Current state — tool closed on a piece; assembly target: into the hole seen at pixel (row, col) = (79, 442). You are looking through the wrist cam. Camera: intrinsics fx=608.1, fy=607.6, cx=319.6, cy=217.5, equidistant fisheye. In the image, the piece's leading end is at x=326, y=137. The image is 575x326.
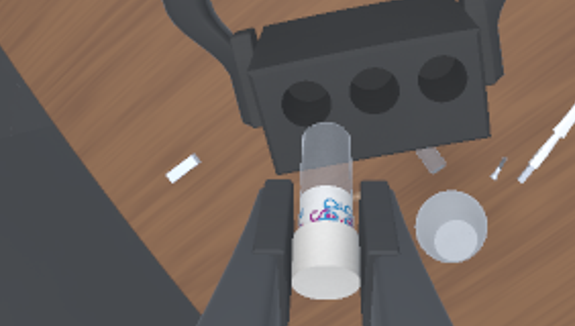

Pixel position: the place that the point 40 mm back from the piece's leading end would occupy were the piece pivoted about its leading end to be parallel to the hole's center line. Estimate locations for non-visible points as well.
x=325, y=223
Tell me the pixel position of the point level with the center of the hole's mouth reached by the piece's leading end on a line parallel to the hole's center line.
x=326, y=115
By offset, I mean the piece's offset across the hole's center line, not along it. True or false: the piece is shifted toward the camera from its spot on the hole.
False
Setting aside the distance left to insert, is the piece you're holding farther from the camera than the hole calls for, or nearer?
Farther
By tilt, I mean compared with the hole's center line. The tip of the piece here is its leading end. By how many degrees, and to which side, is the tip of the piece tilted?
5° to the right
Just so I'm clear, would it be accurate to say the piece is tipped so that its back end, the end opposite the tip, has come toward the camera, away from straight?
No
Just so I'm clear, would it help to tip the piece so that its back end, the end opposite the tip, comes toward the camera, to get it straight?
Yes
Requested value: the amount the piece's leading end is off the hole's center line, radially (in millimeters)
33.8 mm
